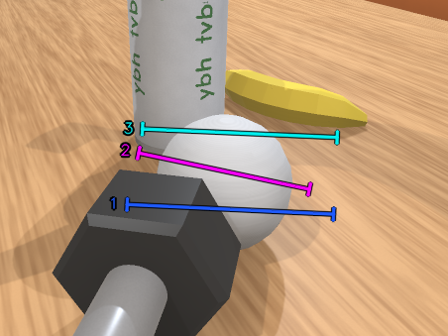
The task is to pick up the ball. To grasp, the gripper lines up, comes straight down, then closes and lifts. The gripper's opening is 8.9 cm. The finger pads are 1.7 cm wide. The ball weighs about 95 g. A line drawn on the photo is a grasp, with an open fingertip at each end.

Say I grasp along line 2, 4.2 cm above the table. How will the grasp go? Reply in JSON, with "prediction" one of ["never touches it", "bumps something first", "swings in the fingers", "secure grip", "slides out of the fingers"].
{"prediction": "secure grip"}
